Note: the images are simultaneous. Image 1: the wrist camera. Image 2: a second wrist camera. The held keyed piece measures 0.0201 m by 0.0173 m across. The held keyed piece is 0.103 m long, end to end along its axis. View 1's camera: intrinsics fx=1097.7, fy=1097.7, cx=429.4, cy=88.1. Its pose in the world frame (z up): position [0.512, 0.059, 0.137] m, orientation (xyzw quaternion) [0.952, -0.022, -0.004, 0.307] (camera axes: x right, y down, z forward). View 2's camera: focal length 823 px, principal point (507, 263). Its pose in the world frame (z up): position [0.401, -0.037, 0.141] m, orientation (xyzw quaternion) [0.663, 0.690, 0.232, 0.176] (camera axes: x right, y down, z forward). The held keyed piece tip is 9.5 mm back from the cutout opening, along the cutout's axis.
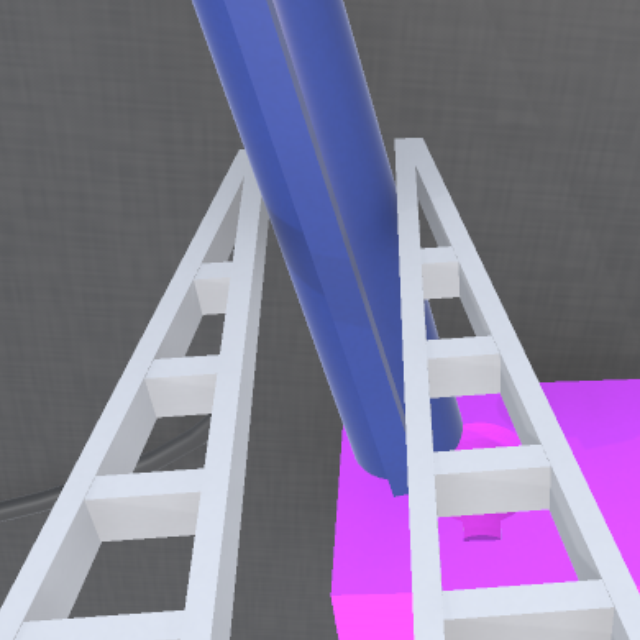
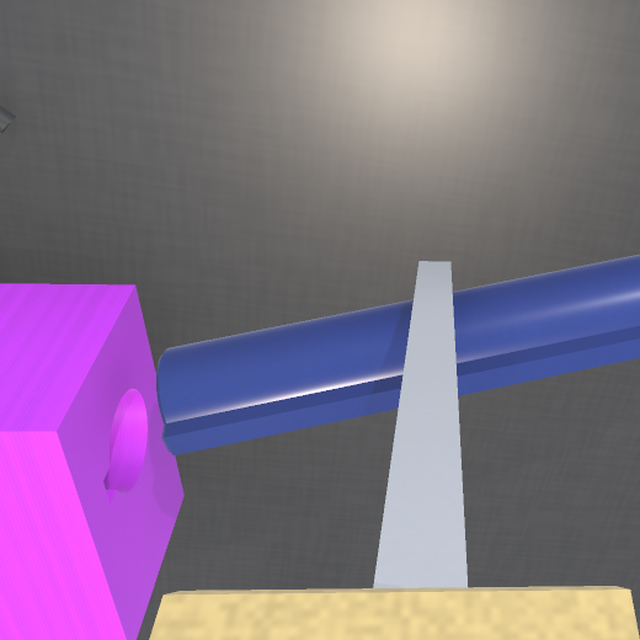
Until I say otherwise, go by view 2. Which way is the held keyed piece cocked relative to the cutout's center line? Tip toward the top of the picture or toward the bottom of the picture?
down

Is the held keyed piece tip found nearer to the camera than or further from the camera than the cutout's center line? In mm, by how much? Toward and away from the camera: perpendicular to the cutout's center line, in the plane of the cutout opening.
7.7 mm nearer

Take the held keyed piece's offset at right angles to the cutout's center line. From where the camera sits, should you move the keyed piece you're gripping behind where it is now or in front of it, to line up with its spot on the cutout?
Behind

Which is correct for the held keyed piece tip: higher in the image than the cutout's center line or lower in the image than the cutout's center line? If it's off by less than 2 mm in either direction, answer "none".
higher

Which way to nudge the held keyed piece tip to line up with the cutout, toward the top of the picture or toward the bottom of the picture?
down

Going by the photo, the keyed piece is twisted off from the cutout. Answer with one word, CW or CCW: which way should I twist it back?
CW

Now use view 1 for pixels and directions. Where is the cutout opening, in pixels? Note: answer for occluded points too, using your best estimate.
(479, 471)

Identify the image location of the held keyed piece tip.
(408, 437)

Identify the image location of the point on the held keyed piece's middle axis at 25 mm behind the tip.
(369, 314)

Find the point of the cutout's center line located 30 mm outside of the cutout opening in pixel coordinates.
(475, 343)

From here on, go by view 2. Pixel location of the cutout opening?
(129, 440)

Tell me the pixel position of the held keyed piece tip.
(174, 397)

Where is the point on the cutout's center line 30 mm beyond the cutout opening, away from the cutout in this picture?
(299, 439)

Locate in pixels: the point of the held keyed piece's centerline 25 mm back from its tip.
(317, 368)

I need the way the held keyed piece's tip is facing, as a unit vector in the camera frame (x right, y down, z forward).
[-0.98, 0.19, -0.09]

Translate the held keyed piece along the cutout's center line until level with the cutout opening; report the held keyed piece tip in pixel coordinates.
(116, 397)

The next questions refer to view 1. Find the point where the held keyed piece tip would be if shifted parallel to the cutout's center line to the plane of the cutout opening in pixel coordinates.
(411, 475)

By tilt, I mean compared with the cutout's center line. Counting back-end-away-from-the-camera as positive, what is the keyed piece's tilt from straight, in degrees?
7 degrees

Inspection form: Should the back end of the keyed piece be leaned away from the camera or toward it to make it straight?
The back end should be leaned 7° toward the camera.
